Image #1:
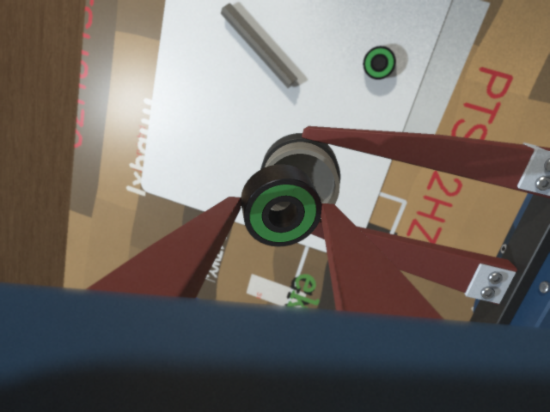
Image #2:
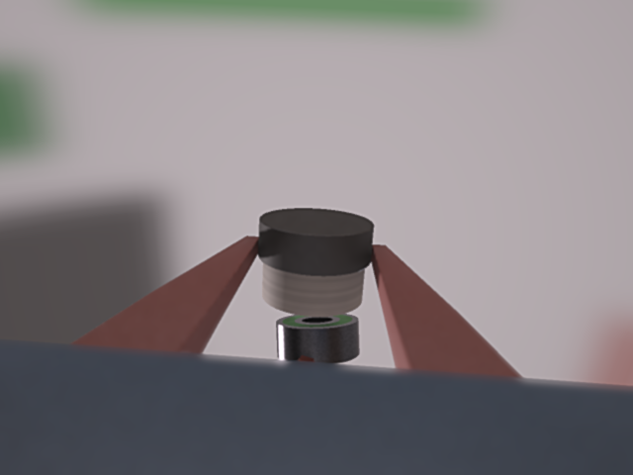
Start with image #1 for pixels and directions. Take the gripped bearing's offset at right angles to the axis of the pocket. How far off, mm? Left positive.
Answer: 7.9 mm

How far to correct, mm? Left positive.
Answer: -7.9 mm

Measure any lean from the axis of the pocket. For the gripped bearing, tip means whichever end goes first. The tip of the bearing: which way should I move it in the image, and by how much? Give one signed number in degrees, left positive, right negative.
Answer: -13°

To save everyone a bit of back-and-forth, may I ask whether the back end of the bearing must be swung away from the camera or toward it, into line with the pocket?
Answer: Toward
